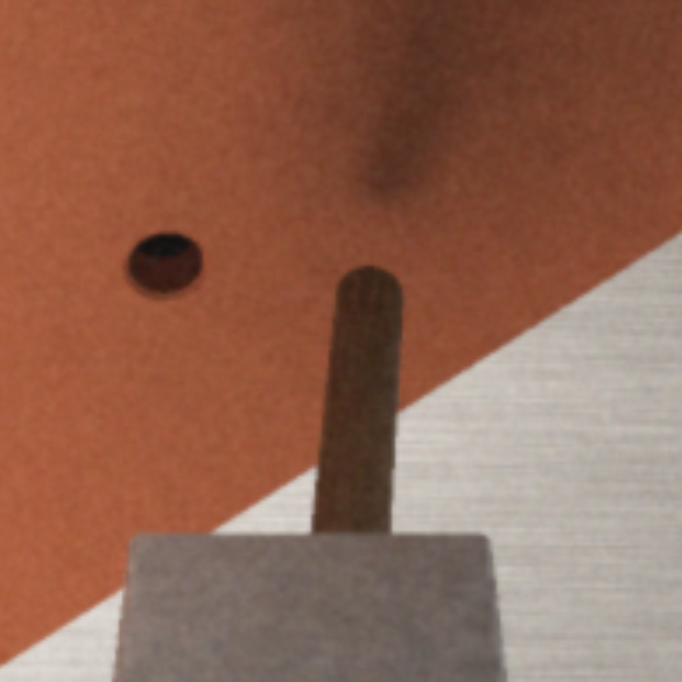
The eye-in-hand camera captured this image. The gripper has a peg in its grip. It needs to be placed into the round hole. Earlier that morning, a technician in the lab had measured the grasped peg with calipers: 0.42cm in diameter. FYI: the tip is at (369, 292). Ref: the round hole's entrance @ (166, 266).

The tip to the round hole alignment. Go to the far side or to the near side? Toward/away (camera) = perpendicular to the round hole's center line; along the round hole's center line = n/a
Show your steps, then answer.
Tip at (369, 292), round hole at (166, 266)
Gap along the axis ≈ 6.8 mm
Pushed straight in, it lands at (355, 224)
Its miss has a component of 11.6 px to the near side
Scale that way ≈ 12.44 px/mm
Offset = 11.6 / 12.44 = 0.9 mm
Answer: far side
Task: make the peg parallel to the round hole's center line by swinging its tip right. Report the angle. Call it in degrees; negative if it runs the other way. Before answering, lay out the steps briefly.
Tip at (369, 292)
20 mm back along its center line: (352, 511)
If it were straight, that would be at (421, 534)
The difference has a component of 65.5 px left
At about 18.78 px/mm, that's 65.5 / 18.78 = 3.5 mm
Its rear end leans asin(3.5 / 20) = 10° that way, so its tip points right
Answer: -10
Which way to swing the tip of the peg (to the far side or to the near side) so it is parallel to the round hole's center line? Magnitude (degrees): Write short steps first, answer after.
If it were straight, the peg would be seen about 40° from end-on
It's seen about 34° from end-on
Its rear end leans 40 - 34 = 6° to the near side, so its tip points to the far side
Answer: 6° to the near side
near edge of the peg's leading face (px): (366, 263)
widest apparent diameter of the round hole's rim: 75 px
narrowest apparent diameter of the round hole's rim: 60 px
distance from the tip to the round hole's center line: 12.5 mm
